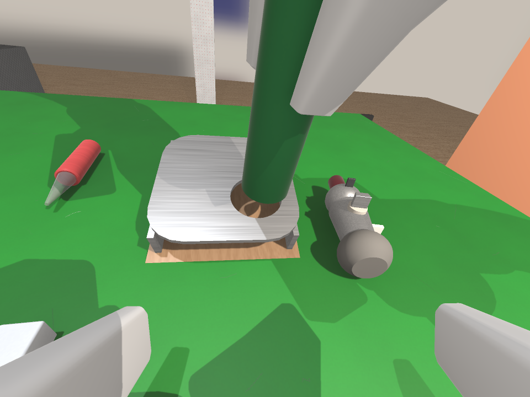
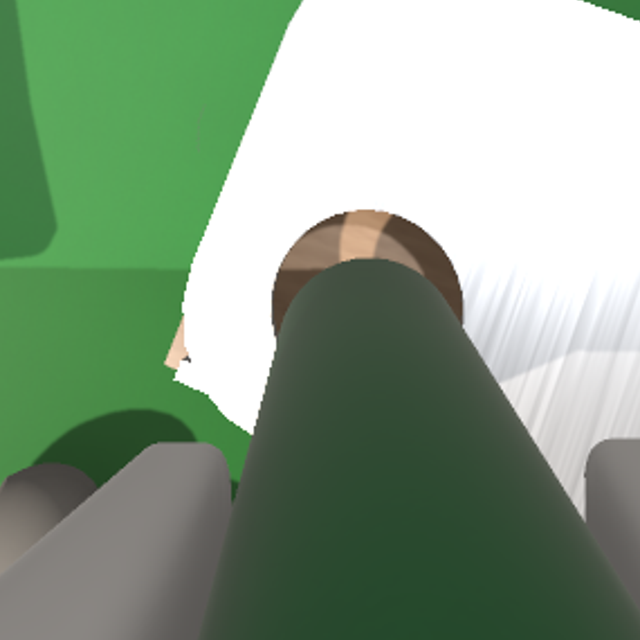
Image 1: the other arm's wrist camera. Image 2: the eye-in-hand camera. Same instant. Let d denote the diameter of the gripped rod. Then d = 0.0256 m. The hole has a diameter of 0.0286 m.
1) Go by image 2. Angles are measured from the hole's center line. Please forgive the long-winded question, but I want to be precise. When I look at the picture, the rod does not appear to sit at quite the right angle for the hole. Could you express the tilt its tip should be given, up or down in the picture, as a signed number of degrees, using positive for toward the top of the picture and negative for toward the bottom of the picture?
-4.0°
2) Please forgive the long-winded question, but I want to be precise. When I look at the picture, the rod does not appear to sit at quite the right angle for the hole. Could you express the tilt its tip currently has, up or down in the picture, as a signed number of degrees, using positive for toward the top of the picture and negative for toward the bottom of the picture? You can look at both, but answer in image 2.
+4.0°
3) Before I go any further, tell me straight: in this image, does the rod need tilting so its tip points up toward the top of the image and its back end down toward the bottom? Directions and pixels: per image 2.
No
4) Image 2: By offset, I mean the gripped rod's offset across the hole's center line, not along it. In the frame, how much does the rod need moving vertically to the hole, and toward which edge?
4.8 mm, toward the top edge
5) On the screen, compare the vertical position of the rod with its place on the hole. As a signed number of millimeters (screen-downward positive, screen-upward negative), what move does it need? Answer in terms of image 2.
-4.8 mm
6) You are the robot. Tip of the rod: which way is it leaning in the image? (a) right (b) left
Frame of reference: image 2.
b
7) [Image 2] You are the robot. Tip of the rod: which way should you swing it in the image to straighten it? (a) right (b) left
a
